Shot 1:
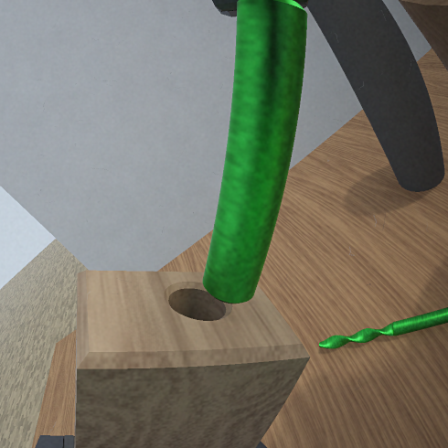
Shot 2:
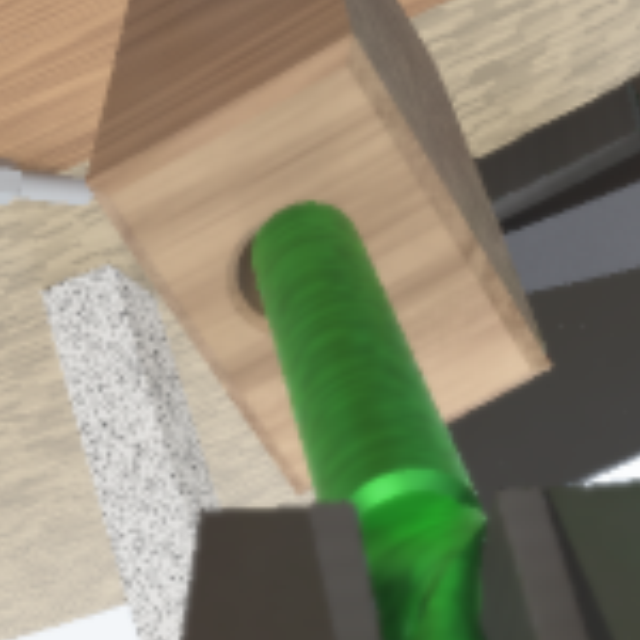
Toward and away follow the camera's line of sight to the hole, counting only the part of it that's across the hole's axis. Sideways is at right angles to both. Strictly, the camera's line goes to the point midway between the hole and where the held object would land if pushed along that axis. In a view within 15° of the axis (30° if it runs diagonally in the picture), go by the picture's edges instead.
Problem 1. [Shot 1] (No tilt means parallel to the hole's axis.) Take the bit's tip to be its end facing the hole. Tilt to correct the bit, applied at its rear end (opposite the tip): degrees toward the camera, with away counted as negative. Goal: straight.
-6°
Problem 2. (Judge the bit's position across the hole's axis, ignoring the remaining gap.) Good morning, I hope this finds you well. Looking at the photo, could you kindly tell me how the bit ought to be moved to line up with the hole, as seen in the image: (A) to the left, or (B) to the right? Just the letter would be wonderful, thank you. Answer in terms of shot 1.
A
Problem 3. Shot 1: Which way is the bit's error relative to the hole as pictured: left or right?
Right
